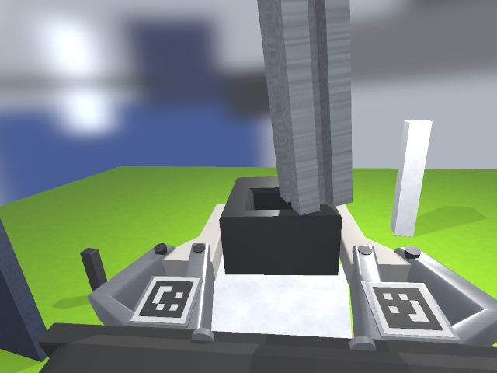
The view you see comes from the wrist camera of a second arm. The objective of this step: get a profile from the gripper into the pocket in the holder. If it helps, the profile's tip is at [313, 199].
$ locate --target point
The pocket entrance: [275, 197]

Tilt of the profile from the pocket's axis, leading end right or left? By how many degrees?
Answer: right, 5°
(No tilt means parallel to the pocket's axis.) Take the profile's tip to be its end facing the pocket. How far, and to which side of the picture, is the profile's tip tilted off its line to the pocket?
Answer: 5° to the right
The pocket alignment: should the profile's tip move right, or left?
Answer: left
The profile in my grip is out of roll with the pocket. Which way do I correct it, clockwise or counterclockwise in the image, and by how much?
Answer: Clockwise, by 18°.
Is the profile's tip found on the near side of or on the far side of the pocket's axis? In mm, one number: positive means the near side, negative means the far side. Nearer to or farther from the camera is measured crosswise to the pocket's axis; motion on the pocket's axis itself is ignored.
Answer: 12.0
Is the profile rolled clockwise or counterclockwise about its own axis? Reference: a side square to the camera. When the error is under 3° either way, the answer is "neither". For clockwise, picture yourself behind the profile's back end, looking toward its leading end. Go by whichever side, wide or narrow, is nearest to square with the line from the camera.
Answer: counterclockwise
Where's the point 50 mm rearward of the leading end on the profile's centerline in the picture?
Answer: [303, 55]
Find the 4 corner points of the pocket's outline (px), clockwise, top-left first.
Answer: [253, 189], [297, 188], [302, 207], [249, 208]
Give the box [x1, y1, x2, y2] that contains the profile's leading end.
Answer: [280, 186, 352, 215]
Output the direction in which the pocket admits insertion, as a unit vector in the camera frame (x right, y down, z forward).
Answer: [0.06, 0.94, 0.34]
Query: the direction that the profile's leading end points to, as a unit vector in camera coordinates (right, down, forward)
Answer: [0.15, 0.93, 0.33]
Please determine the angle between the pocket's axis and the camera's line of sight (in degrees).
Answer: 67°
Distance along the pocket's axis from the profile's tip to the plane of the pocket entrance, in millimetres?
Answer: 4.4 mm
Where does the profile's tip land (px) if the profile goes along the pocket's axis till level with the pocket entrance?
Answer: [313, 209]
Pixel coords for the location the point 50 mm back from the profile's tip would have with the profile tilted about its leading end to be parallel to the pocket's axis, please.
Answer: [317, 53]
